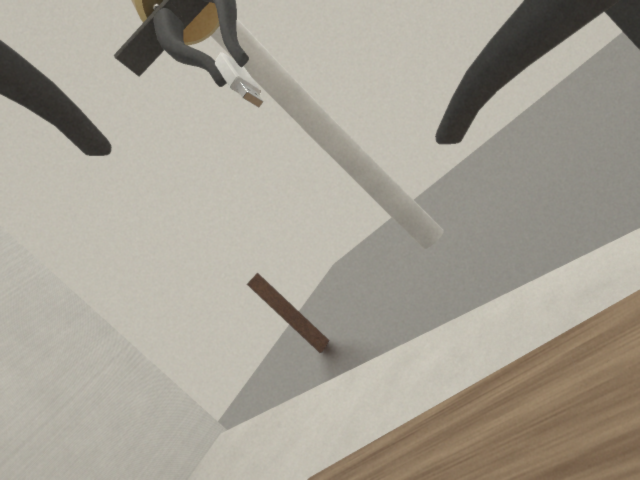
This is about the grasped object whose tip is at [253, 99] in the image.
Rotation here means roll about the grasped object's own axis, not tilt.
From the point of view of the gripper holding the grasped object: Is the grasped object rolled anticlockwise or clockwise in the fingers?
clockwise
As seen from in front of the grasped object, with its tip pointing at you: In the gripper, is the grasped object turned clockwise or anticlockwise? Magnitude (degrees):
11.6 degrees anticlockwise
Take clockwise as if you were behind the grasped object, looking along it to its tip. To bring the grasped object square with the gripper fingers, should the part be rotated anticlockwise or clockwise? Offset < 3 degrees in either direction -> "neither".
anticlockwise
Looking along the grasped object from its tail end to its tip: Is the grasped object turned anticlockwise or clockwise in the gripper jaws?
clockwise
